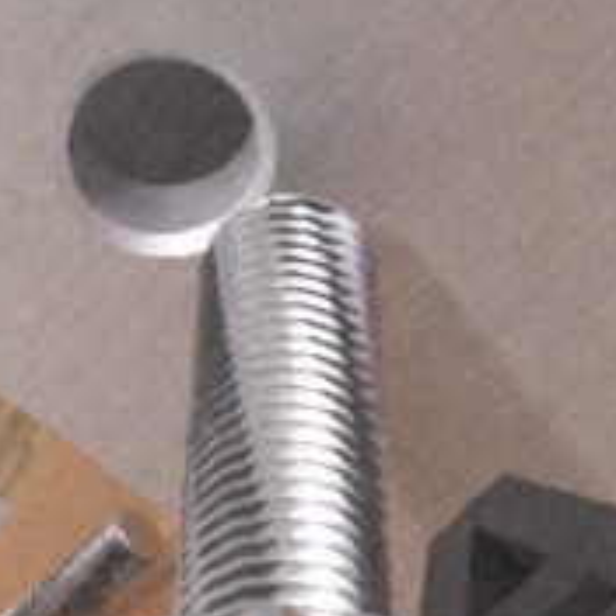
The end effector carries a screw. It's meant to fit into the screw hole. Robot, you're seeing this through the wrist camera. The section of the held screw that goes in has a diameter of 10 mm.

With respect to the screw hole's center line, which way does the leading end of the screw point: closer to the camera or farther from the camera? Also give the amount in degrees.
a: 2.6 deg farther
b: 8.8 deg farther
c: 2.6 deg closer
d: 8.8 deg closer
c
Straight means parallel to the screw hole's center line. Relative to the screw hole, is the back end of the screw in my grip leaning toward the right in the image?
No
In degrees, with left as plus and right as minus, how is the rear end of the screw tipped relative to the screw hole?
+1.9°
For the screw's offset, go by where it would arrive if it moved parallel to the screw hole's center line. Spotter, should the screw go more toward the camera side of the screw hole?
Yes
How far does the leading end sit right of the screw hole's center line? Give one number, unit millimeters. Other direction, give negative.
7.0
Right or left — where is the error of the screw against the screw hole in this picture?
Right
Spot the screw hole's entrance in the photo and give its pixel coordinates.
(162, 154)
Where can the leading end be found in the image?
(289, 270)
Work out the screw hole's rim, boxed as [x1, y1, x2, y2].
[66, 63, 259, 241]
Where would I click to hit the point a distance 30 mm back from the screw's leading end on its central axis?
(283, 590)
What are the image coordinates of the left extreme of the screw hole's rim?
(66, 155)
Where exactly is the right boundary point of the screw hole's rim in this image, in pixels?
(259, 153)
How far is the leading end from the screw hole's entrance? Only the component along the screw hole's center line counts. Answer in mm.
6.3 mm
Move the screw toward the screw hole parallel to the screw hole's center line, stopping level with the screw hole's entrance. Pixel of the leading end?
(286, 222)
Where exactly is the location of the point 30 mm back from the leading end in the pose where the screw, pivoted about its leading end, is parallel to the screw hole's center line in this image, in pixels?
(305, 565)
